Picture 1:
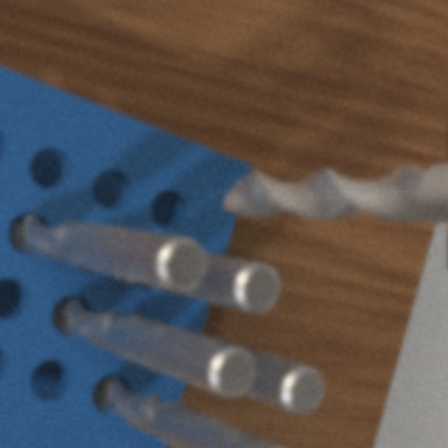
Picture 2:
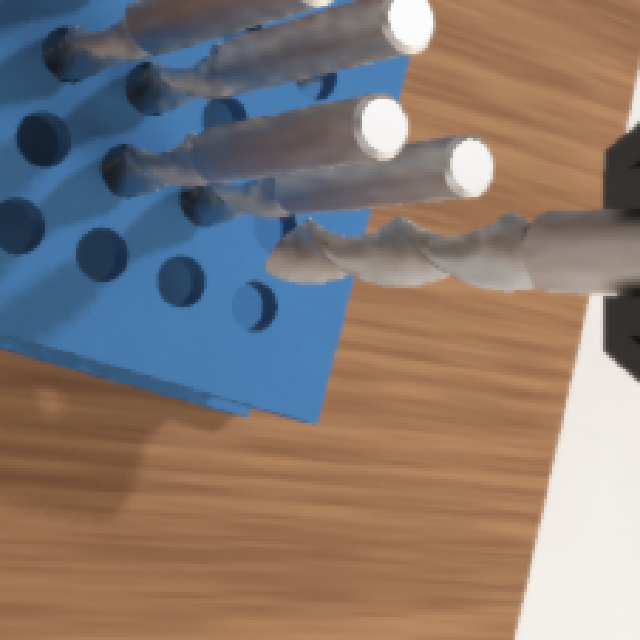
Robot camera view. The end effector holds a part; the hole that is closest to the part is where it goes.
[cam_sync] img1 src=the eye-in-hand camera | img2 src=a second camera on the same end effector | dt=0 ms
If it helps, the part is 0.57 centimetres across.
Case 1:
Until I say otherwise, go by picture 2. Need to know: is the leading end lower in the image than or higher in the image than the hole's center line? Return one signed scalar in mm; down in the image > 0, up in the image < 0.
+1.0

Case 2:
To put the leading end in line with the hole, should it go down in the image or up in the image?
up

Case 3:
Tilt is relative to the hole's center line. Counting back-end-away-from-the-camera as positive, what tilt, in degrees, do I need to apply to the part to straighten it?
2 degrees

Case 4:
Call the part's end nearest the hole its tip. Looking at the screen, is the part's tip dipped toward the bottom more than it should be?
No

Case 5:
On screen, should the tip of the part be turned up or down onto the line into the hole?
down

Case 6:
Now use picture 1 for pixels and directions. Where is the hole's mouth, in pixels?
(111, 189)

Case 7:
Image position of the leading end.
(239, 193)

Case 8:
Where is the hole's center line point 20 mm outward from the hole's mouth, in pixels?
(170, 195)

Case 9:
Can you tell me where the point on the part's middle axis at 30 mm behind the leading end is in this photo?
(395, 193)

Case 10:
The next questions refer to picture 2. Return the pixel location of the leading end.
(288, 251)

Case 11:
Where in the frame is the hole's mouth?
(102, 254)

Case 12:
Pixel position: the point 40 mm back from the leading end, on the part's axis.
(583, 251)

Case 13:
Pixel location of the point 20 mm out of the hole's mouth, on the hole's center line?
(189, 248)

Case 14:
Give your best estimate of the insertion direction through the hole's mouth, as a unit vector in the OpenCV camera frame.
[-0.65, 0.01, 0.76]

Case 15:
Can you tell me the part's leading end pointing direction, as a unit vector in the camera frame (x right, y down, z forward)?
[-0.62, -0.03, 0.78]

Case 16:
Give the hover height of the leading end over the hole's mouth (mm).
38.8 mm

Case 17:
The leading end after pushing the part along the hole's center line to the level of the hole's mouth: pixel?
(101, 263)

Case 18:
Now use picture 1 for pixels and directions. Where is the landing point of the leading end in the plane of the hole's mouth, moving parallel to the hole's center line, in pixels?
(112, 183)
